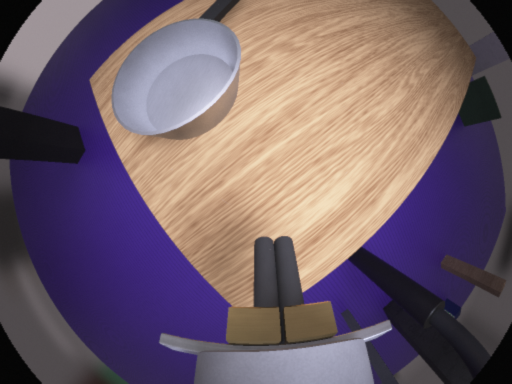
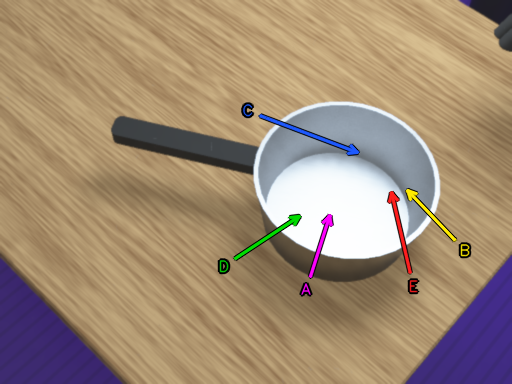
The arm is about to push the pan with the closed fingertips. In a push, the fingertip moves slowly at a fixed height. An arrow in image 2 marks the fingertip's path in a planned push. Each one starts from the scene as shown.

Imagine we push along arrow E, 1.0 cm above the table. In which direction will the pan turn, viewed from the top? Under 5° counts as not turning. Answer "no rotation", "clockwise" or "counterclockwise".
counterclockwise

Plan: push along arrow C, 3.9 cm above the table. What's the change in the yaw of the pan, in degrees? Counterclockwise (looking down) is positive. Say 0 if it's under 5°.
-41
